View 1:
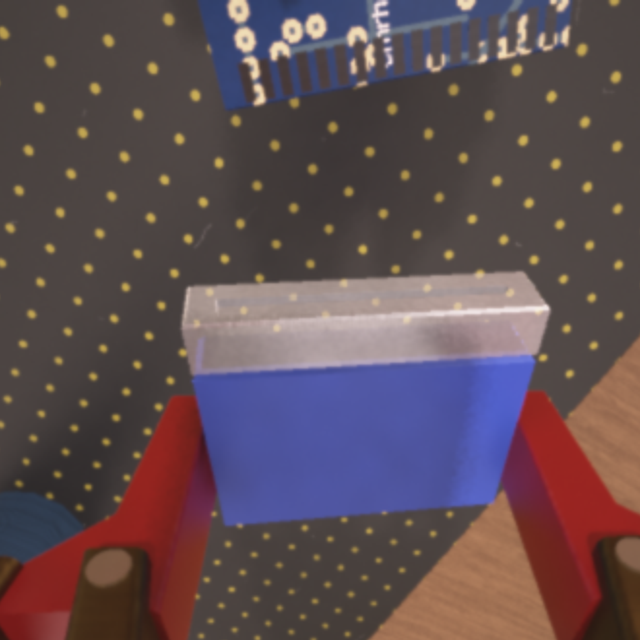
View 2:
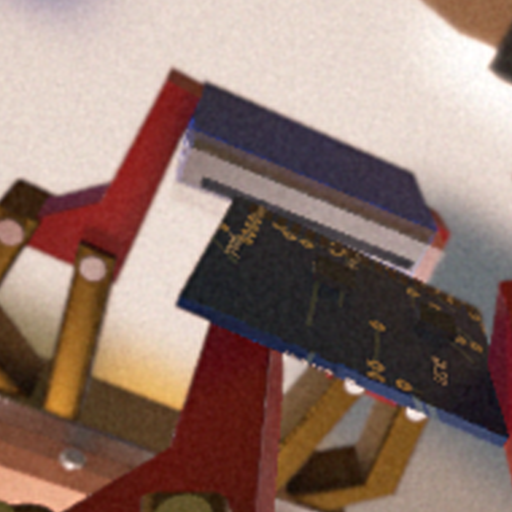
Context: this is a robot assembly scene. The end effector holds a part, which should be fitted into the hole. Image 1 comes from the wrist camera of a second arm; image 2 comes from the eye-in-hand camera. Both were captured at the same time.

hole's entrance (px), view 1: (366,296)
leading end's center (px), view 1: (394,78)
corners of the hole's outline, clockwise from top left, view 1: (216,299), (506,285), (511,292), (216,307)
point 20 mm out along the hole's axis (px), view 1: (373,117)
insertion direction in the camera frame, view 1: [-0.02, 0.70, 0.71]
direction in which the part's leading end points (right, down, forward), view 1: [0.13, 0.70, 0.70]
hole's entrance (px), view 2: (311,225)
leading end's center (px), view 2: (359,257)
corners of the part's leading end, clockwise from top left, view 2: (235,194), (480,307), (475,317), (231,204)
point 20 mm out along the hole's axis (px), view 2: (317,283)
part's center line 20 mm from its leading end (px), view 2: (353,320)
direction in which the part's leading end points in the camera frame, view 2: [0.05, -0.51, 0.86]
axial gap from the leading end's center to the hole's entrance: 22 mm
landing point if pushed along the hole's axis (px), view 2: (347,196)
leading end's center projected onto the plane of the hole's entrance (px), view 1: (382,269)
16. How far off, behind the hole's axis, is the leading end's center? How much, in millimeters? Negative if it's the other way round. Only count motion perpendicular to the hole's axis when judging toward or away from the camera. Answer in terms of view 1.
+7
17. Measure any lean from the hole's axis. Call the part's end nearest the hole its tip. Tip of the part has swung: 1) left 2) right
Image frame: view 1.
2
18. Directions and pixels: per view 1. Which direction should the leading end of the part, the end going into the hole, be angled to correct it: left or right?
left
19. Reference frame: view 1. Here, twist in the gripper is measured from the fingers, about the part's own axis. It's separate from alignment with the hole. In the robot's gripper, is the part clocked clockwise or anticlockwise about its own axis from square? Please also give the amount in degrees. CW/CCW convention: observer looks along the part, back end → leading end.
26 degrees clockwise
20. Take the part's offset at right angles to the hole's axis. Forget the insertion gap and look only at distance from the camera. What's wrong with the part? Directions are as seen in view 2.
Too close to the camera.
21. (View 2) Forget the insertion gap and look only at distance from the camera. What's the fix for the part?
Move it away from the camera.
